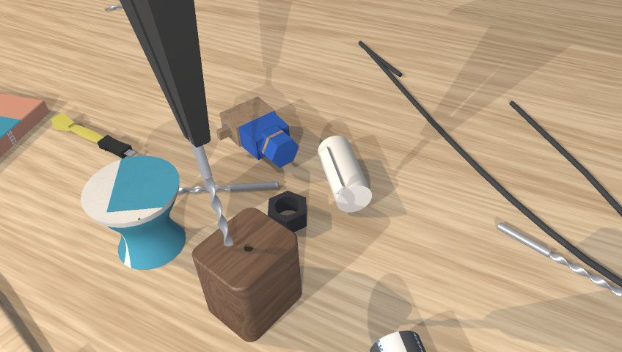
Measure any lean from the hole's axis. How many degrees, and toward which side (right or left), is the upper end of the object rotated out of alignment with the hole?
4° to the left
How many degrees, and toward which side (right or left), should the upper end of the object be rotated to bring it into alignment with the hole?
4° to the right
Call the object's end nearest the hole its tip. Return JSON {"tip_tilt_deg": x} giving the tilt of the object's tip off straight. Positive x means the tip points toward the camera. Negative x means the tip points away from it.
{"tip_tilt_deg": 11}
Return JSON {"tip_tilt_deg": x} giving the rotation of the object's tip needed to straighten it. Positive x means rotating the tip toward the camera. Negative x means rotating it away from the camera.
{"tip_tilt_deg": -11}
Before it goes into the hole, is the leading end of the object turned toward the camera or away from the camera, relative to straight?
toward
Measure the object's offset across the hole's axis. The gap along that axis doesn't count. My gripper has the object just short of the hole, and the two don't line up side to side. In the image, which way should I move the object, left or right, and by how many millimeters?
Right, 7.5 mm
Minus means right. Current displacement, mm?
7.5 mm
